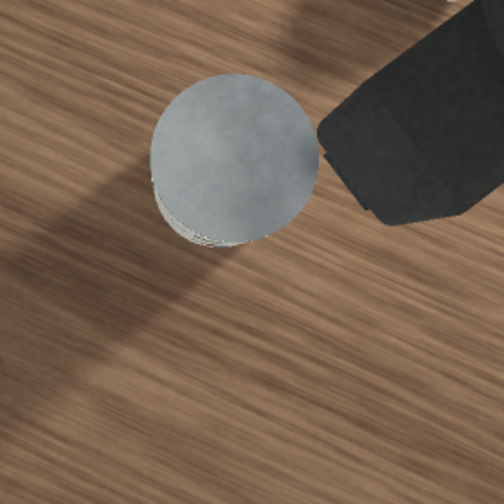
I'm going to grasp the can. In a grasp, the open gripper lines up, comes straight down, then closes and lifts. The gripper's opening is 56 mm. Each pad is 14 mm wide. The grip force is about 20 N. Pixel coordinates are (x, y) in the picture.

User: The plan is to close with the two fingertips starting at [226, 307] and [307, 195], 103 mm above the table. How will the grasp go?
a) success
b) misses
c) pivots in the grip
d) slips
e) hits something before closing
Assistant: e
